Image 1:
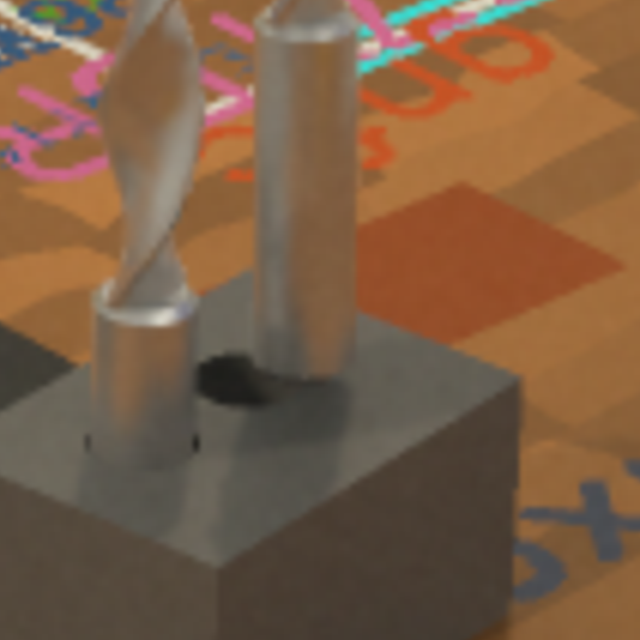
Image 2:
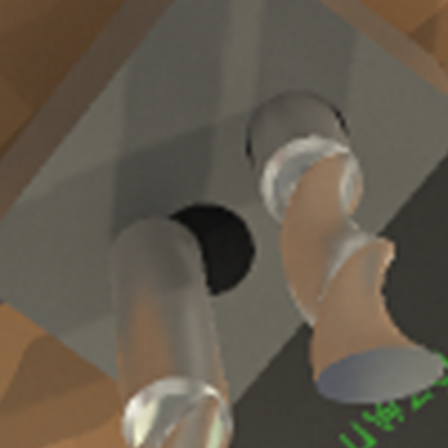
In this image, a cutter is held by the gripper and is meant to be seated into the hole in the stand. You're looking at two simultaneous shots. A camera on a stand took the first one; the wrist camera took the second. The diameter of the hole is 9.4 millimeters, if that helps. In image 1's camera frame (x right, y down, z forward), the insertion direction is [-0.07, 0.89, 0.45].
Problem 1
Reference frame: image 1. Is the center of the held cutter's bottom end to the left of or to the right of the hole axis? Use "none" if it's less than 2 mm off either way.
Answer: right
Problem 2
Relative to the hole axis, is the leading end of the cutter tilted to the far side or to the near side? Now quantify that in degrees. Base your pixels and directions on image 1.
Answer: near side, 5.1°
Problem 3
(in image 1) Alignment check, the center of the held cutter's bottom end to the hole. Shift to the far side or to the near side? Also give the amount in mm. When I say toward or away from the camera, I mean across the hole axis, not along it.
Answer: 0.0 mm
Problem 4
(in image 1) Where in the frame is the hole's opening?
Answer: (245, 380)
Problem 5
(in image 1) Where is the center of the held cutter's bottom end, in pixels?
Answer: (303, 367)
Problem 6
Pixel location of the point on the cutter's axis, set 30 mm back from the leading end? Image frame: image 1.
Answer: (306, 32)
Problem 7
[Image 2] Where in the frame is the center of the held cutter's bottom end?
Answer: (154, 255)
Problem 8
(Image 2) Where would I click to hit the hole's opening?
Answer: (204, 250)
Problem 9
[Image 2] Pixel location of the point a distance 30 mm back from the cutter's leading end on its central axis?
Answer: (176, 420)
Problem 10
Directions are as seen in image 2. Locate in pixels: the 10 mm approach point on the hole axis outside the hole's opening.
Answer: (211, 289)
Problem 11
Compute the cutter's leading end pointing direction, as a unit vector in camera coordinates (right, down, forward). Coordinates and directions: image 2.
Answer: [0.02, -0.33, 0.94]
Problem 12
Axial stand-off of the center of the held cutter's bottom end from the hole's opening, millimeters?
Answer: 1.4 mm
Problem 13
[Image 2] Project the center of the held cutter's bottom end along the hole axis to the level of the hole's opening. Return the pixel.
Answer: (154, 250)
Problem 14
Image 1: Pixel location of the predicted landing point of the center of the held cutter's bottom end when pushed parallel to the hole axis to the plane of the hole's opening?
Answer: (303, 382)
